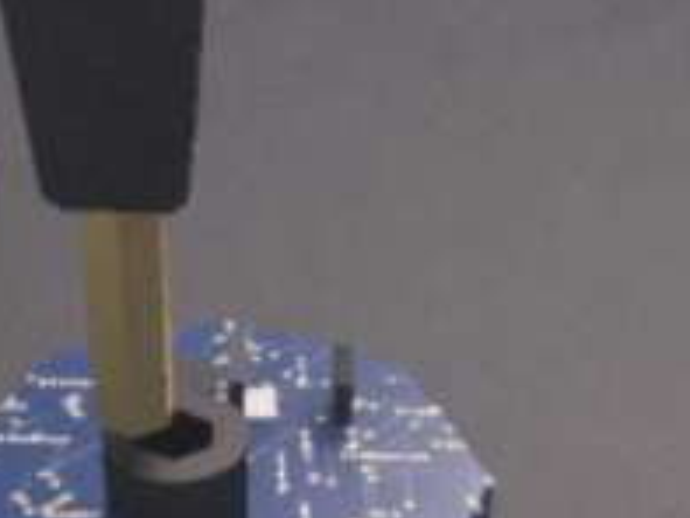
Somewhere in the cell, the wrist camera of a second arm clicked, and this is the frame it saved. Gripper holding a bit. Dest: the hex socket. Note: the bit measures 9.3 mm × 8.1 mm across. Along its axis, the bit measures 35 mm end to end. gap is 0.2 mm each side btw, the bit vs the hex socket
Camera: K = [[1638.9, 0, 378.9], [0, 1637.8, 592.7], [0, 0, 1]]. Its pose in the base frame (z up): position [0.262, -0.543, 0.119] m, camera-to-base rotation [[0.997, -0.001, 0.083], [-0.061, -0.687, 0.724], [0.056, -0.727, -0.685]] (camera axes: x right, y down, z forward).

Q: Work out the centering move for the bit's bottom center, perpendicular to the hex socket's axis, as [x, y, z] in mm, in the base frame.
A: [4.4, 0.3, 0.0]
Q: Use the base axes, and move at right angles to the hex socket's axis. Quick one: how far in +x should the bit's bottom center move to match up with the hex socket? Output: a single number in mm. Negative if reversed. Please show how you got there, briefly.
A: Move right ≈ 4.4 mm, along [1.00, 0.07, 0.00]
Move away from the camera ≈ 0.0 mm, along [-0.07, 1.00, 0.00]
x: 4.4 × 1.0 + 0.0 × -0.07 = 4.4 mm
Answer: 4.4
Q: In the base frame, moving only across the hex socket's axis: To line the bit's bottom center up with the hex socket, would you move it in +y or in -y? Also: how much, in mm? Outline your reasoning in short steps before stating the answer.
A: Move right ≈ 4.4 mm, along [1.00, 0.07, 0.00]
Move away from the camera ≈ 0.0 mm, along [-0.07, 1.00, 0.00]
y: 4.4 × 0.07 + 0.0 × 1.0 = 0.3 mm
Answer: 0.3 mm +y
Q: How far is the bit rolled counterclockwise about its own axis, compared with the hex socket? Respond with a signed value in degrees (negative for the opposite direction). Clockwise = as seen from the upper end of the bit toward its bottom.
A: -1
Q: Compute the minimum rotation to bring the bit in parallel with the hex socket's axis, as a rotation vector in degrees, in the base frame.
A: [0, 0, 0]
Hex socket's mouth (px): [175, 434]
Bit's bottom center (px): [134, 415]
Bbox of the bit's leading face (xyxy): [101, 395, 166, 436]
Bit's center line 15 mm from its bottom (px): [127, 300]
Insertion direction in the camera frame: [-0.06, 0.73, 0.68]
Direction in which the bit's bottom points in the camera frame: [-0.05, 0.73, 0.68]
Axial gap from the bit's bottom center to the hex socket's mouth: 2.8 mm
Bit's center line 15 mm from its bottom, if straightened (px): [127, 301]
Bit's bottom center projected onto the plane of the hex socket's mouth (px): [135, 435]
